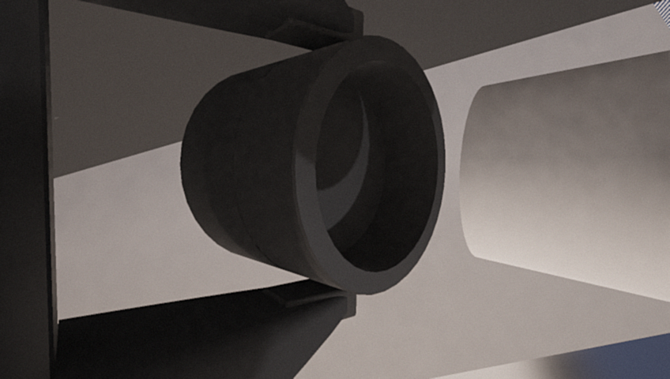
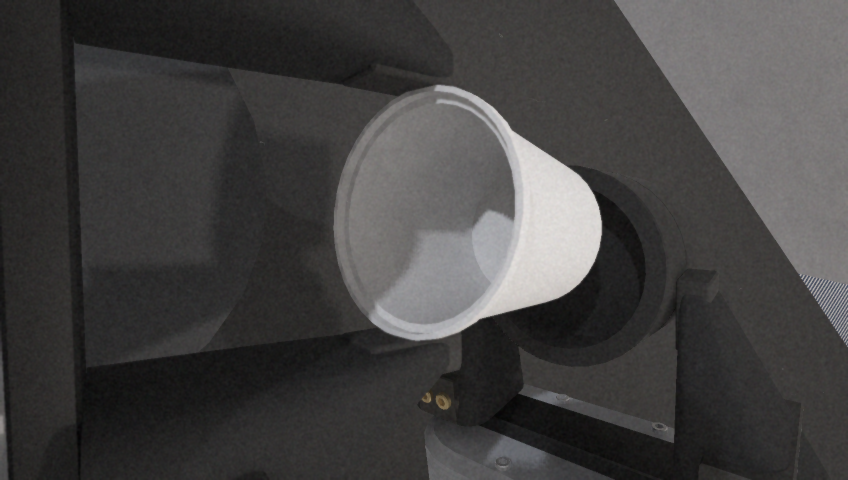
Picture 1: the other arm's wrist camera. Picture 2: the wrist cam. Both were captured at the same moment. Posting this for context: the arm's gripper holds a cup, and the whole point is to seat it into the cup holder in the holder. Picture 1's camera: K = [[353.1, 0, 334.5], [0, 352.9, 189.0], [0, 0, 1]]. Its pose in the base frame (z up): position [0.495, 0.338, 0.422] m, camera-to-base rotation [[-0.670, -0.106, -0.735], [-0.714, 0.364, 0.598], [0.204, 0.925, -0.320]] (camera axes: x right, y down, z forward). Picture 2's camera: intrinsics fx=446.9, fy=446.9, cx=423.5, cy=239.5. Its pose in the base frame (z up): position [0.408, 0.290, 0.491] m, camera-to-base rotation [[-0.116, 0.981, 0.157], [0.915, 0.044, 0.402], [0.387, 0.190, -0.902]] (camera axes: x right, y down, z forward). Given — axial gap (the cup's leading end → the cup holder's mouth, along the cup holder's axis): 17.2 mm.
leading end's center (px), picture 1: (486, 172)
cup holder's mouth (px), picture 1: (389, 168)
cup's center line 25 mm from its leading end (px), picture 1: (644, 176)
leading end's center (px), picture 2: (529, 231)
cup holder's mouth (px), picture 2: (557, 266)
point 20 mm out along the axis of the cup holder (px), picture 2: (520, 273)
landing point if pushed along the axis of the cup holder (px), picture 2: (560, 229)
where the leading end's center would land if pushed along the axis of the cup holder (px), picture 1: (413, 170)
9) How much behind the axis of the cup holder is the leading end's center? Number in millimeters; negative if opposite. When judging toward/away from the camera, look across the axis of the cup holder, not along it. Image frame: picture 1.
10
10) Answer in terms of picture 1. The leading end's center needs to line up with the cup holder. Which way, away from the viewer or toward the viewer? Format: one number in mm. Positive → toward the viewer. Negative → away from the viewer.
10
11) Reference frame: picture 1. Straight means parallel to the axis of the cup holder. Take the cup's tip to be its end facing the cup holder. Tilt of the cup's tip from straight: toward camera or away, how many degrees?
Toward, 6.0°
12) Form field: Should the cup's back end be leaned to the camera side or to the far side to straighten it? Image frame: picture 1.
The back end should be leaned 6.0° to the camera side.
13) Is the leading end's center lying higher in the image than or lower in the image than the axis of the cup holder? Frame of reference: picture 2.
higher
